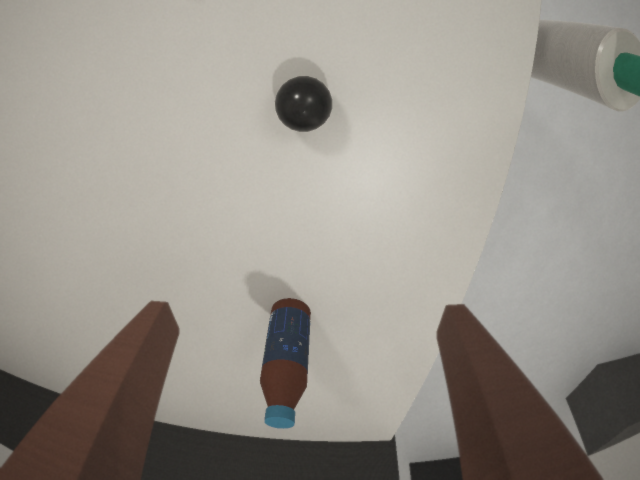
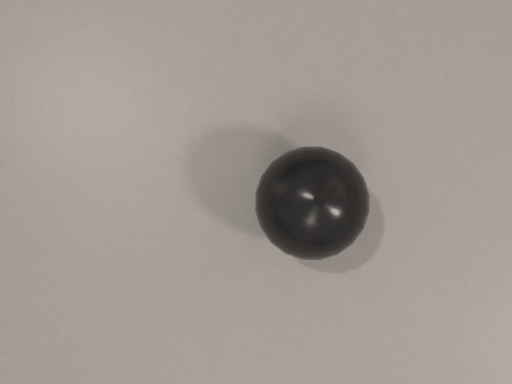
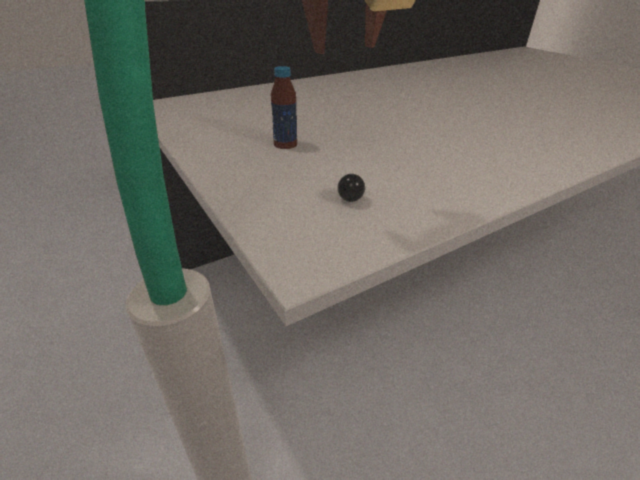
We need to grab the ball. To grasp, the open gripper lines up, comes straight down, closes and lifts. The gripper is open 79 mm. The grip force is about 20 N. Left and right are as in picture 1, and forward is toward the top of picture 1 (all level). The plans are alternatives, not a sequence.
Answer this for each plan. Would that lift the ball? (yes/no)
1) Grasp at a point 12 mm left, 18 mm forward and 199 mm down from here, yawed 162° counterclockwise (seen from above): yes
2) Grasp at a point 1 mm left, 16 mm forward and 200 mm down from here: yes
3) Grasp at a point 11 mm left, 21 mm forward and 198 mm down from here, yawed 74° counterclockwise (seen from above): yes
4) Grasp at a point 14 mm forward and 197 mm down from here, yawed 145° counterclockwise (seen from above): yes
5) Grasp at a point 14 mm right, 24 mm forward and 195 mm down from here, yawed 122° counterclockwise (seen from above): no
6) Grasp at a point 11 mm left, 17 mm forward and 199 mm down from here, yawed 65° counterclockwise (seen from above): yes
